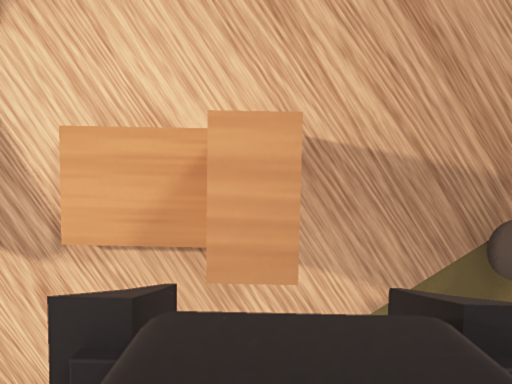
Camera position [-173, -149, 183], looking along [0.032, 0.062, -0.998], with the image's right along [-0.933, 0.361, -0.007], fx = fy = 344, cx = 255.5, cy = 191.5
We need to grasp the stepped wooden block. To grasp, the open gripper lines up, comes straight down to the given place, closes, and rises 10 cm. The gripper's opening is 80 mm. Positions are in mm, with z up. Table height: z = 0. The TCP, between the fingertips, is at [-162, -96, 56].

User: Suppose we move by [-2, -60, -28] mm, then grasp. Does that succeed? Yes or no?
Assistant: Yes
